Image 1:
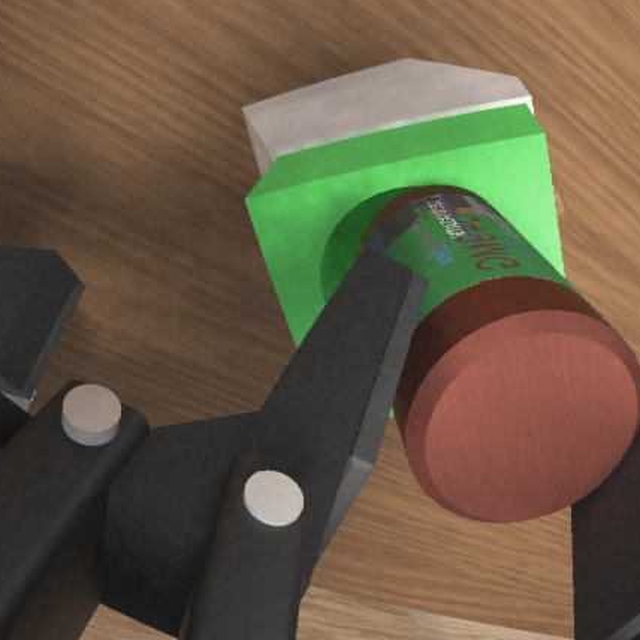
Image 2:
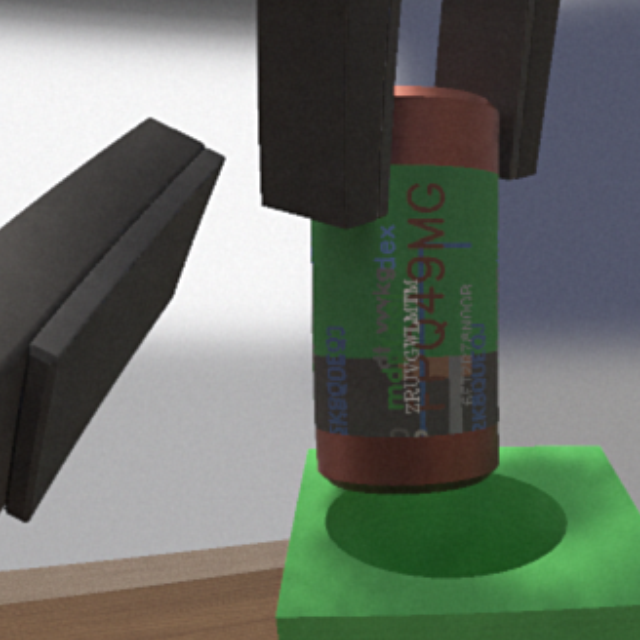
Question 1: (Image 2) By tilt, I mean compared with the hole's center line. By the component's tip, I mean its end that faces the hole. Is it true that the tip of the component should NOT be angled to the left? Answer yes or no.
no

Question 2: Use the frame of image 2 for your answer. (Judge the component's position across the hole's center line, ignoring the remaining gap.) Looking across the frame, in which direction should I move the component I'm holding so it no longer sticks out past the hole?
To the right.

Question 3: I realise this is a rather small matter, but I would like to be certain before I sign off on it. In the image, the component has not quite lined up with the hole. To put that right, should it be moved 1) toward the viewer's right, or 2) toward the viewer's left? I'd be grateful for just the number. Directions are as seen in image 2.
1

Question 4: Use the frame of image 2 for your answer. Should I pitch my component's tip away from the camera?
Yes.

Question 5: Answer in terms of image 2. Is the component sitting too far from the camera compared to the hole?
Yes
